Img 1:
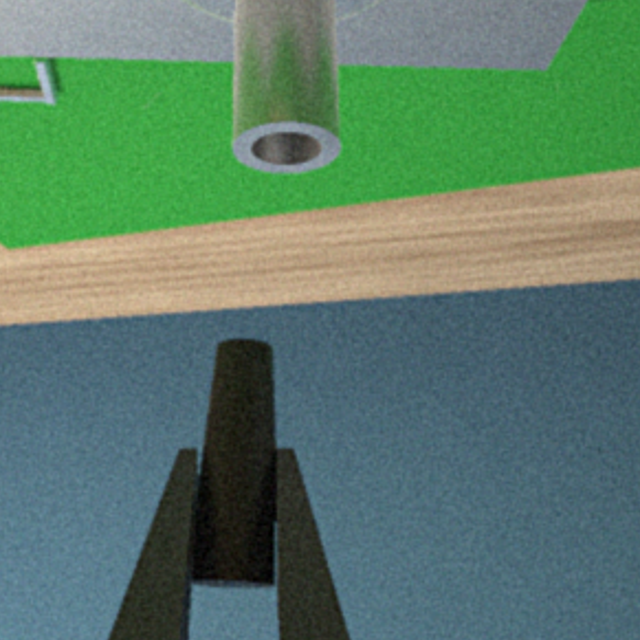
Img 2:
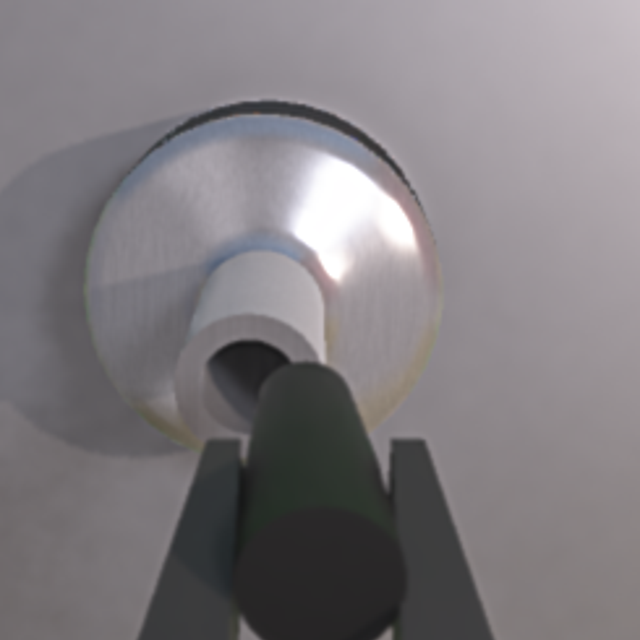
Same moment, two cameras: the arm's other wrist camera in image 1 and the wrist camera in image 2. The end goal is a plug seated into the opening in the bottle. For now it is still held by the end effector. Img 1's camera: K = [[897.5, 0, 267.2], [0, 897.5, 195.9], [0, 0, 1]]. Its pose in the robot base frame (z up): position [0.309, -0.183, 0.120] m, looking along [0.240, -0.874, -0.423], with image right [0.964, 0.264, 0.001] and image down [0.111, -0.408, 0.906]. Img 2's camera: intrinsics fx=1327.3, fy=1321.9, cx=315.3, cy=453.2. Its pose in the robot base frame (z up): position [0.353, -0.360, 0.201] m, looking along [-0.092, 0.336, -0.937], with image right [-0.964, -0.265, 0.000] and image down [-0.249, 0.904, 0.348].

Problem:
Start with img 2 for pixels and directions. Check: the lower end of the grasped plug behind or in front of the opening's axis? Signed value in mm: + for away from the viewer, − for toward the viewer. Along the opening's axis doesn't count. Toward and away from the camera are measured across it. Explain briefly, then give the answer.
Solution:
Img 2: tip at [305, 406], opening at [249, 387]
Img 1: tip at [244, 347], opening at [286, 149]
Let g be the gap along the axis, d the offset away from img 2's camera, and s the offset to the right in img 2
s ≈ 6.1 mm
In img 2 it looks 1.0 mm out along the axis: 0.3 g + 0.95 d - 0.06 s = 1.0
In img 1 it looks 32.1 mm out along the axis: 0.88 g - 0.47 d - 0.06 s = 32.1
Solving: g = 32.2 mm, d = -8.7 mm
=> -8.7

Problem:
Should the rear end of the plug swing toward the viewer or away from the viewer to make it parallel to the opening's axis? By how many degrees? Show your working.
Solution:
Tip at [305, 406]
30 mm back along its center line: [317, 549]
If it were straight, that would be at [302, 532]
The difference has a component of 15.3 px away from the viewer
At about 12.21 px/mm, that's 15.3 / 12.21 = 1.3 mm
Its rear end leans asin(1.3 / 30) = 2° that way, so its tip points toward the viewer
=> 2° toward
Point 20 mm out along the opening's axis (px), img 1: [287, 259]
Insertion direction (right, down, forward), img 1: [0.00, -0.91, 0.42]
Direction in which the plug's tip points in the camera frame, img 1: [0.04, -0.89, 0.46]
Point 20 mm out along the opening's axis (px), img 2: [241, 443]
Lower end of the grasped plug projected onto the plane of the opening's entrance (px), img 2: [307, 321]
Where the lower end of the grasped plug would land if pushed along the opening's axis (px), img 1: [246, 170]

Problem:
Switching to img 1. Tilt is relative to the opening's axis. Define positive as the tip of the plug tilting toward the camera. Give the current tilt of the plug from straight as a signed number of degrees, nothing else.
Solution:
-3

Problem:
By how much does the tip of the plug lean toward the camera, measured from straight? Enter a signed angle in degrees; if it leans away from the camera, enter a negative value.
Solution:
-3°
